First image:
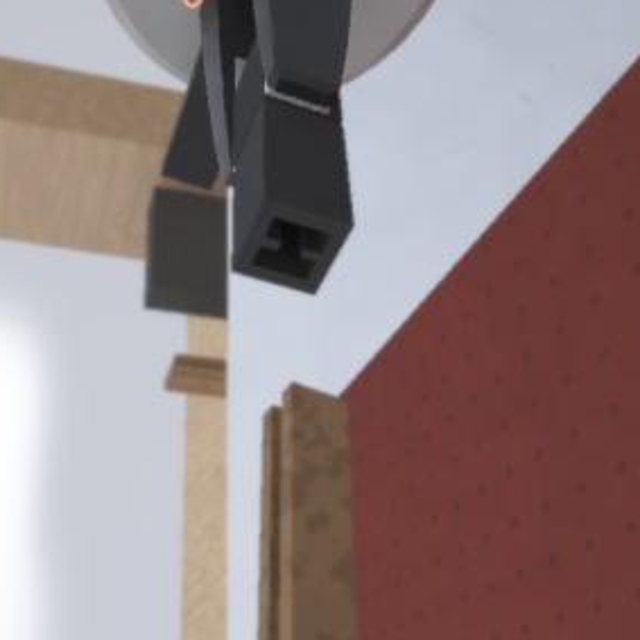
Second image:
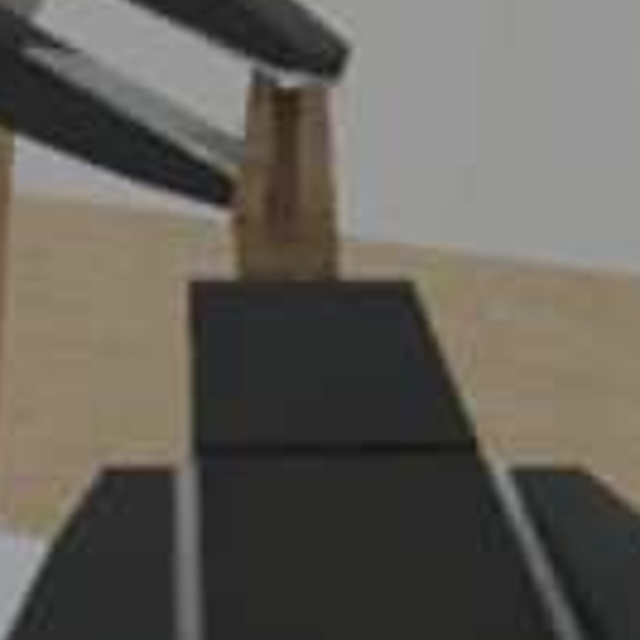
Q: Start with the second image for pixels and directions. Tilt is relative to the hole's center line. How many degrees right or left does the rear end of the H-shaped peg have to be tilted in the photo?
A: 4° left.
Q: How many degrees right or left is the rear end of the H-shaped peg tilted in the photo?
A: 4° right.
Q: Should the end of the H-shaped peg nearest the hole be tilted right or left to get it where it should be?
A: right
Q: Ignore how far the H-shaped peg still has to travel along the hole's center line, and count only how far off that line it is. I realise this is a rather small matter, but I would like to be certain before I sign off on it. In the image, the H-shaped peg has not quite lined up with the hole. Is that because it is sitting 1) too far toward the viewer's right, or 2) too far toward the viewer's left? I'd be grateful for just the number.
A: 1
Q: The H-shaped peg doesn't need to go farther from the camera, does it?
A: No, it doesn't.
